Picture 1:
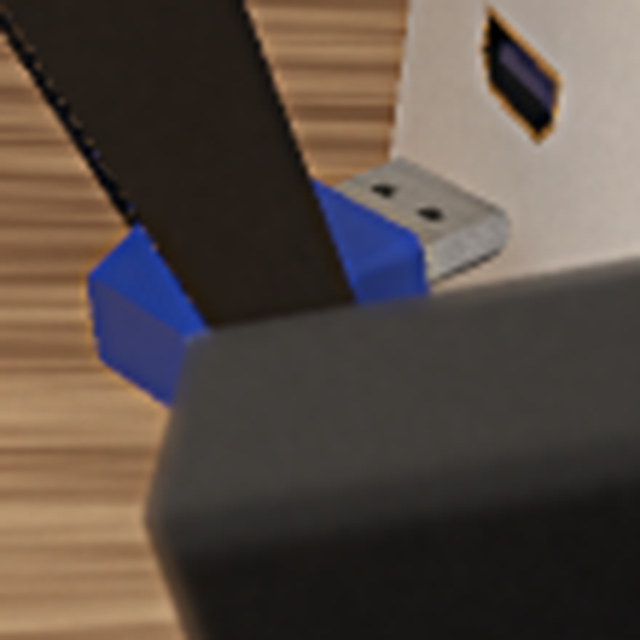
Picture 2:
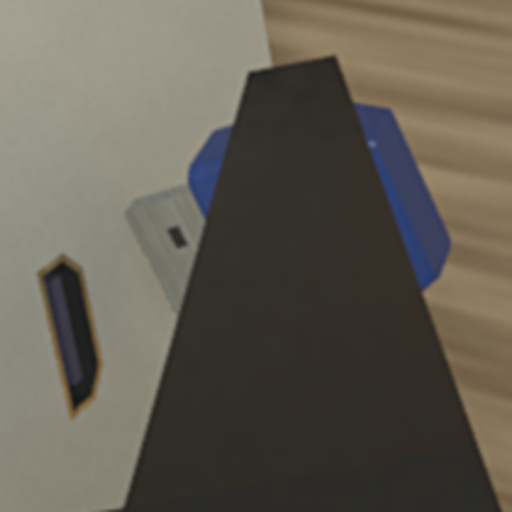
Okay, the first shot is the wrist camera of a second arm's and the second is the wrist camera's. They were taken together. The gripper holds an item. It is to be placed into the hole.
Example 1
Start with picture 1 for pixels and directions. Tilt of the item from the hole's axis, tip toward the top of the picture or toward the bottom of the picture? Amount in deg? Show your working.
Tip at [458, 209]
20 mm back along its center line: [230, 310]
If it were straight, that would be at [202, 223]
The difference has a component of 88.1 px toward the bottom of the picture
At about 14.24 px/mm, that's 88.1 / 14.24 = 6.2 mm
Its back end leans asin(6.2 / 20) = 18° that way, so its tip points toward the top of the picture
Answer: 18° up
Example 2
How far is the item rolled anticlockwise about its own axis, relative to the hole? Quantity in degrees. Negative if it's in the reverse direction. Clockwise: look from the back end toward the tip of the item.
4
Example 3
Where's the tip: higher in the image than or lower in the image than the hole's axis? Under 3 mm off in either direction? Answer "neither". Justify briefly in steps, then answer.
Tip at [458, 209], hole at [518, 78]
Gap along the axis ≈ 5.0 mm
Pushed straight in, it lands at [518, 205]
Its miss has a component of 126.8 px toward the bottom of the picture
Scale that way ≈ 13.34 px/mm
Offset = 126.8 / 13.34 = 9.5 mm
Answer: lower
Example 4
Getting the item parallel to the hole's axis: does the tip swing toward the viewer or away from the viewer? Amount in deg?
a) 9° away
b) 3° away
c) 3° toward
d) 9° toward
d
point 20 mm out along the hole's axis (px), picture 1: [268, 87]
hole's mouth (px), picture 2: [73, 331]
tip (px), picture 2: [161, 263]
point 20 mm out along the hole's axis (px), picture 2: [250, 358]
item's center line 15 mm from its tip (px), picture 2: [296, 225]
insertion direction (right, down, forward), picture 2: [-0.84, -0.03, 0.54]
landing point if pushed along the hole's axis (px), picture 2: [120, 258]
